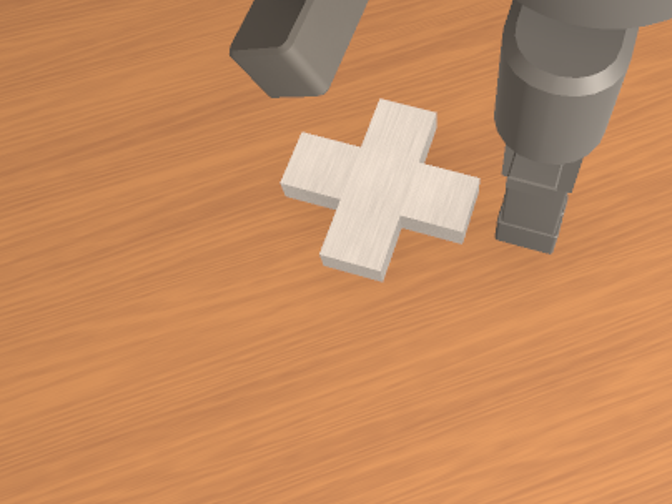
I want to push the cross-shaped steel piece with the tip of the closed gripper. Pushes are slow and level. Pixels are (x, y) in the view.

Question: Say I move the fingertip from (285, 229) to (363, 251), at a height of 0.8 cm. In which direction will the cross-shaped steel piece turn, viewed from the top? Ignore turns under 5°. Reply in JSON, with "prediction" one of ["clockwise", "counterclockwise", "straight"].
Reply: {"prediction": "counterclockwise"}
